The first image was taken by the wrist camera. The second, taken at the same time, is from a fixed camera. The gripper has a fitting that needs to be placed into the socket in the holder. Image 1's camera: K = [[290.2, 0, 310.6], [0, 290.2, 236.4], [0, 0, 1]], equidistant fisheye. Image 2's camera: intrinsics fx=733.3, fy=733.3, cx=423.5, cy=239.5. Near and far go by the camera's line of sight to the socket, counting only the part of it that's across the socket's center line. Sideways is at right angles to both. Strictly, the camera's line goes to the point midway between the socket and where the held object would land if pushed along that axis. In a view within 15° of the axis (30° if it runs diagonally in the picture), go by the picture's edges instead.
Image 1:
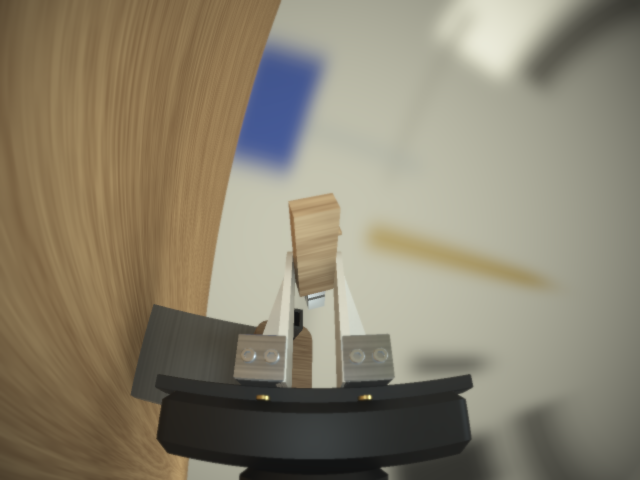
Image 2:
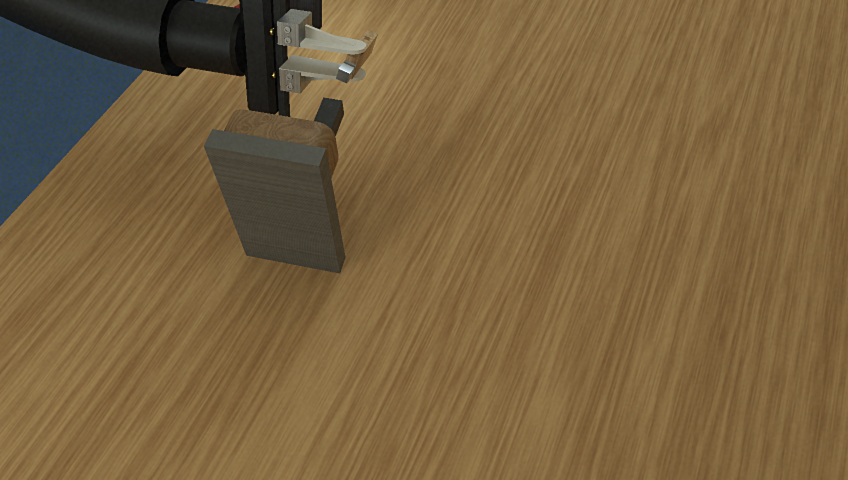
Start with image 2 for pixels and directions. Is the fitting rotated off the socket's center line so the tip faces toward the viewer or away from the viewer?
Toward
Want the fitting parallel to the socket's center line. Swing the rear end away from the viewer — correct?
No
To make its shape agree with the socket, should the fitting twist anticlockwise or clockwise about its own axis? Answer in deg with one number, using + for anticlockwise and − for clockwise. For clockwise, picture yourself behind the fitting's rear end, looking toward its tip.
-16.2
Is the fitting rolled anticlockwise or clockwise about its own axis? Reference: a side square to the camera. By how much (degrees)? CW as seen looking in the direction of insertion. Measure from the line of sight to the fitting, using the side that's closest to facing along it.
Can't tell exactly from this view: probably between 22.0° clockwise and 7.0° anticlockwise. I'd look again from closer, or from another side.
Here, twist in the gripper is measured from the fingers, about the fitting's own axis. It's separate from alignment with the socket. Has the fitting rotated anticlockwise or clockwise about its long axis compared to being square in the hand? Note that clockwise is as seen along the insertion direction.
Anticlockwise
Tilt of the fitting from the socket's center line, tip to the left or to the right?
Left
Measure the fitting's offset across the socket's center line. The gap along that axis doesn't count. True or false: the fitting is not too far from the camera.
True
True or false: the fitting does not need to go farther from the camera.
False
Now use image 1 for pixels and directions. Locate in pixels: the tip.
(314, 301)
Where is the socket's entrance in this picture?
(292, 317)
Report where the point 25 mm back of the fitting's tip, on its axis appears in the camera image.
(314, 275)
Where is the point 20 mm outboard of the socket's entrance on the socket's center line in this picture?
(302, 303)
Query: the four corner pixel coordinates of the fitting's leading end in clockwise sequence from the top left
(304, 296), (319, 293), (323, 306), (308, 309)
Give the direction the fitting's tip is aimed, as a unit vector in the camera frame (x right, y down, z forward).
[0.01, 0.67, 0.75]
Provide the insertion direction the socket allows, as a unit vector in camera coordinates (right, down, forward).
[-0.34, 0.62, 0.71]
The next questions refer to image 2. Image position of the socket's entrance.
(333, 105)
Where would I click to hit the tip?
(342, 76)
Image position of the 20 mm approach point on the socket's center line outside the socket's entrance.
(341, 85)
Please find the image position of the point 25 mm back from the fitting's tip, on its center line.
(353, 62)
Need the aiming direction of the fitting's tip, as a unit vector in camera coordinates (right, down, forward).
[-0.22, 0.57, -0.79]
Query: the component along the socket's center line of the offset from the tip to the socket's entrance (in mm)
25
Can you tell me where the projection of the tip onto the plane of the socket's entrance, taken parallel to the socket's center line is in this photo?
(332, 100)
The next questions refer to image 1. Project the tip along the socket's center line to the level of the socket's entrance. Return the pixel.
(300, 319)
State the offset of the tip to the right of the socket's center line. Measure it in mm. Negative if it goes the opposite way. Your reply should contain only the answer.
5
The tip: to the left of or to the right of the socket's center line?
Right
